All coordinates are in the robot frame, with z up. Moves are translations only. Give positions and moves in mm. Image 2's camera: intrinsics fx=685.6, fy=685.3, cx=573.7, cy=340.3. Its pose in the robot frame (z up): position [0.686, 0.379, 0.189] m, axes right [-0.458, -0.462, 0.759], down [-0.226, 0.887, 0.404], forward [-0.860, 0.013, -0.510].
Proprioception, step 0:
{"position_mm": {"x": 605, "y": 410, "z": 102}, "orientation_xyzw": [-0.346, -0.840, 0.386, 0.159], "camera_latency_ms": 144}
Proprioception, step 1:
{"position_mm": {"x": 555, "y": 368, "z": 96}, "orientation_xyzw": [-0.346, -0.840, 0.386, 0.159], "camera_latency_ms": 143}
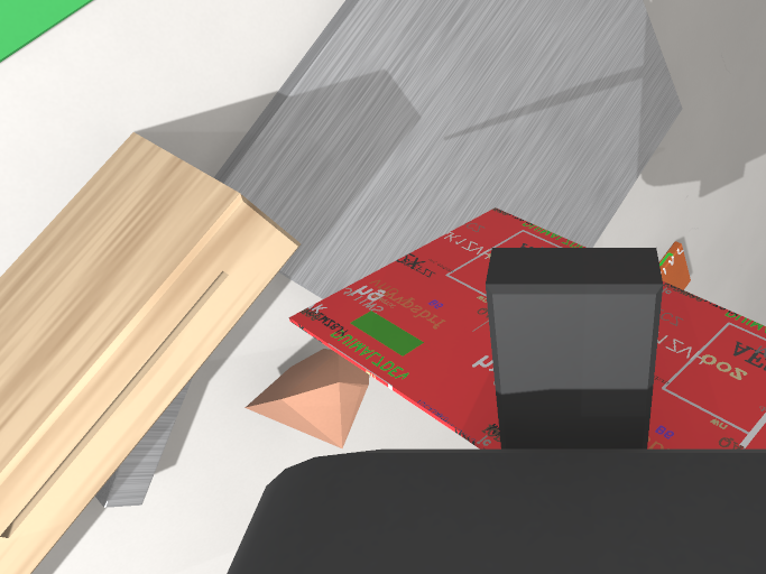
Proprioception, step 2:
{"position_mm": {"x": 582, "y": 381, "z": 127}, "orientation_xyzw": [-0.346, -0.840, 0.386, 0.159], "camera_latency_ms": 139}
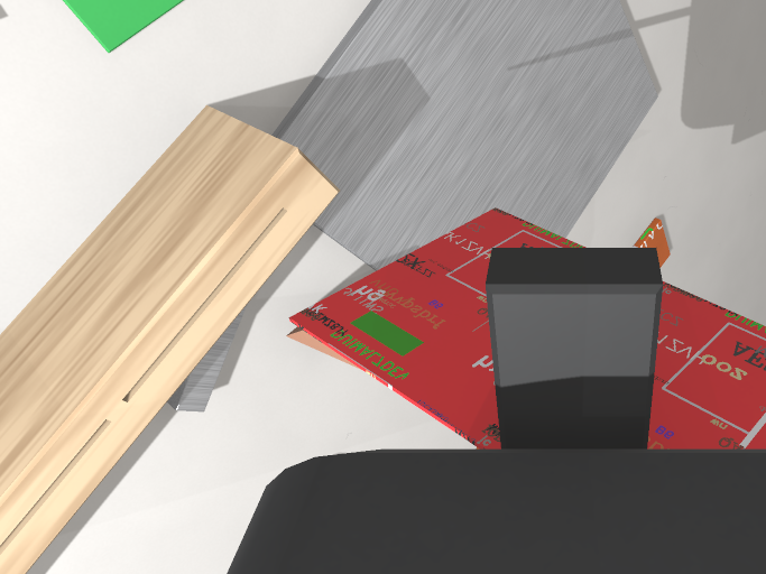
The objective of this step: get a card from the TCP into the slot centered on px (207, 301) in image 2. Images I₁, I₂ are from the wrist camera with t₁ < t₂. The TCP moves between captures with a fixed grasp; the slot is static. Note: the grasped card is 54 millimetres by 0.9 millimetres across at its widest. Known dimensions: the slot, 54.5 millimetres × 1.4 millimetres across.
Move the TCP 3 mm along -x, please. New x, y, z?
{"x": 579, "y": 381, "z": 127}
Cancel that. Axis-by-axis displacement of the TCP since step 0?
{"x": -23, "y": -29, "z": 25}
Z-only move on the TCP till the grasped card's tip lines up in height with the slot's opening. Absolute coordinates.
{"x": 582, "y": 381, "z": 87}
